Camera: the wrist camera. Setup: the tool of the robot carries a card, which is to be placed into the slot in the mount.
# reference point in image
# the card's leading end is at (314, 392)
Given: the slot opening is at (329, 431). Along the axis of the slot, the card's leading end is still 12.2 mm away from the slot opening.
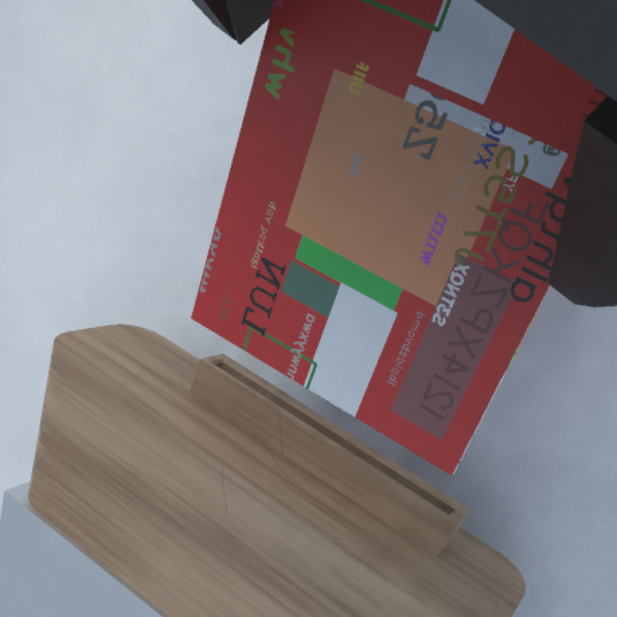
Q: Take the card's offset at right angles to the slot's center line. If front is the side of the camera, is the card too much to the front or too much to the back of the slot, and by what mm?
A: Too much to the front, 12.0 mm.
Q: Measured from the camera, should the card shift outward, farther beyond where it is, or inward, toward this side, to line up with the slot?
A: Outward
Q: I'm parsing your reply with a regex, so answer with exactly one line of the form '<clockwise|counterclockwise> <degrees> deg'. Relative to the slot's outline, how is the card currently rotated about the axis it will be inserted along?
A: counterclockwise 1.6 deg
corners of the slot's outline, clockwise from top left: (213, 362), (224, 359), (456, 507), (450, 513)
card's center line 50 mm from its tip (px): (432, 77)
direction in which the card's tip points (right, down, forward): [-0.36, 0.82, 0.44]
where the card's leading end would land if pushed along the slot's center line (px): (292, 451)
